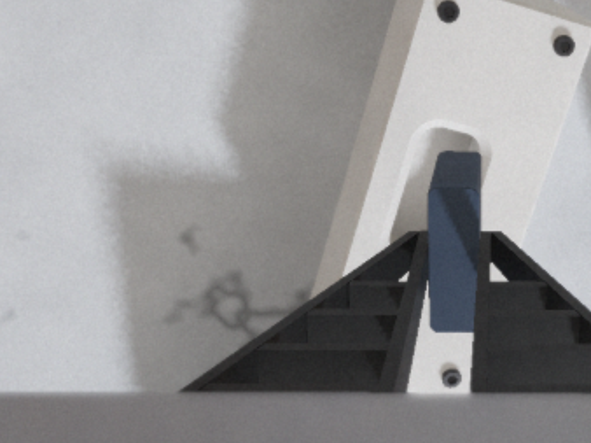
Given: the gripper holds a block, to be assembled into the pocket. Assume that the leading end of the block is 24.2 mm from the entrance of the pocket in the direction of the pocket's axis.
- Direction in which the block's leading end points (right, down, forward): [0.00, -0.25, 0.97]
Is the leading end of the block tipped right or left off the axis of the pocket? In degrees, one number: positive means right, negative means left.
10
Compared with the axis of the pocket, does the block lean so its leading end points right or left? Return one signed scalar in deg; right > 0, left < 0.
10
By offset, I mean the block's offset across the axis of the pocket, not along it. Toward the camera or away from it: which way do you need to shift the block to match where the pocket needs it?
Away
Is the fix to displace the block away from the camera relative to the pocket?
Yes
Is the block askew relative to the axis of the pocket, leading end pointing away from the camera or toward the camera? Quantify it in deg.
Away, 7°
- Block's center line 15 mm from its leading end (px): [455, 248]
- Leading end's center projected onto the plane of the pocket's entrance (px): [439, 169]
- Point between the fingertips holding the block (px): [455, 246]
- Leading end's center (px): [459, 215]
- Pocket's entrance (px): [435, 198]
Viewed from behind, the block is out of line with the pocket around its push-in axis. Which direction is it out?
Counterclockwise
